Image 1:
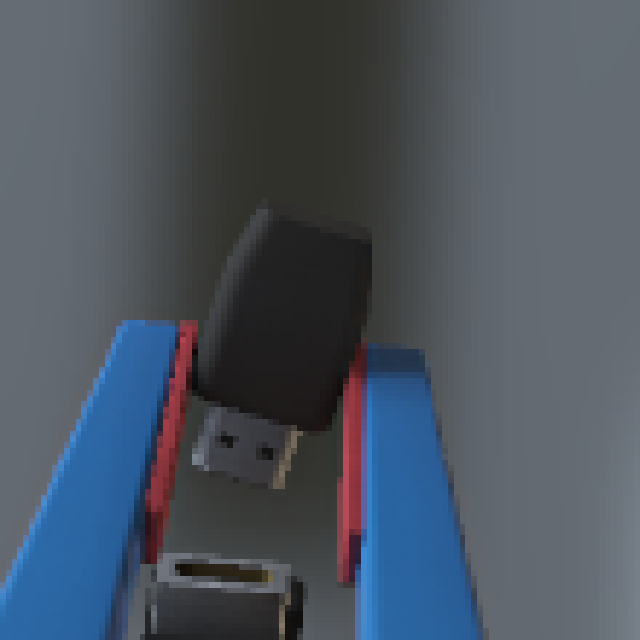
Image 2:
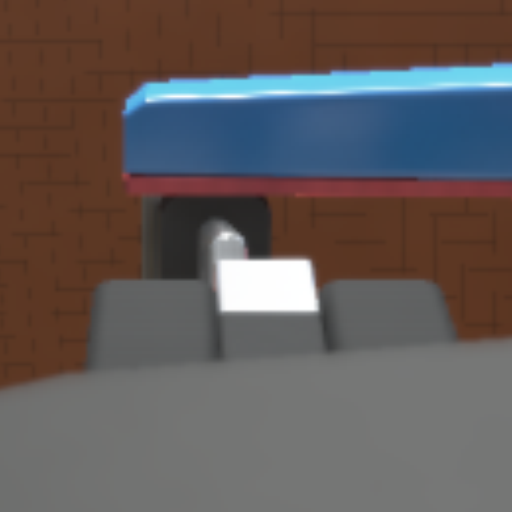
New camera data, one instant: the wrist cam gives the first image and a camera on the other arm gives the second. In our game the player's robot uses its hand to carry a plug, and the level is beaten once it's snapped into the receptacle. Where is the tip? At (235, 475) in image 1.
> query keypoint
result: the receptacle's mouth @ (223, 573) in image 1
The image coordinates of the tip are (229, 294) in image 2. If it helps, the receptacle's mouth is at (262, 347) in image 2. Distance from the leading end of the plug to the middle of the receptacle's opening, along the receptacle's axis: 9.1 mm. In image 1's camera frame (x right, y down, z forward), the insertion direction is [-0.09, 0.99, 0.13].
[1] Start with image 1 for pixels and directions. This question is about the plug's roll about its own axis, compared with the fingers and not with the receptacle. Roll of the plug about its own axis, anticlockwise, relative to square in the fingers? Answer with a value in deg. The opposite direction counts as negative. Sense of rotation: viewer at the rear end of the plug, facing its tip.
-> 1
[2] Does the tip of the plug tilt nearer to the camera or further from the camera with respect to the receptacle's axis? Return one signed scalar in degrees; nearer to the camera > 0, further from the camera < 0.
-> 7
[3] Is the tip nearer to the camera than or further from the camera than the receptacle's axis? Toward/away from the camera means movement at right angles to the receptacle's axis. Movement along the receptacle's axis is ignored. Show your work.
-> Image 1: tip at (235, 475), receptacle at (223, 573)
Image 2: tip at (229, 294), receptacle at (262, 347)
Let g be the gap along the axis, d the offset away from image 1's camera, and s the offset to the right in image 1
s ≈ 0.2 mm
In image 1 it looks 8.8 mm out along the axis: 0.88 g + 0.48 d = 8.8
In image 2 it looks -1.8 mm across the axis (right is positive): -0.99 d - 0.12 s = -1.8
Solving: g = 9.0 mm, d = 1.8 mm
So: Further
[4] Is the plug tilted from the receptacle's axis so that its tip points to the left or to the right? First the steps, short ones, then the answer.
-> Tip at (235, 475)
20 mm back along its center line: (303, 268)
If it were straight, that would be at (256, 266)
The difference has a component of 46.9 px to the right
At about 11.65 px/mm, that's 46.9 / 11.65 = 4.0 mm
Its rear end leans asin(4.0 / 20) = 12° that way, so its tip points to the left
So: Left
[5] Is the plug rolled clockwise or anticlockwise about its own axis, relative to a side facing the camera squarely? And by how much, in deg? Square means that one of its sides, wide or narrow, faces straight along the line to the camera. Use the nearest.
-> Can't tell exactly from this view: probably between 11° clockwise and 19° anticlockwise. A closer look or another angle would help.
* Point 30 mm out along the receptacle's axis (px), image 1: (254, 263)
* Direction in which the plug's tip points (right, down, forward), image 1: [-0.29, 0.96, 0.02]
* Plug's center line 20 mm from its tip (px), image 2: (192, 246)
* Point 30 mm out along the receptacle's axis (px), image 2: (245, 188)
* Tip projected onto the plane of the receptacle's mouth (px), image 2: (233, 350)
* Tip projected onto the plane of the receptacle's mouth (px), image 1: (226, 564)
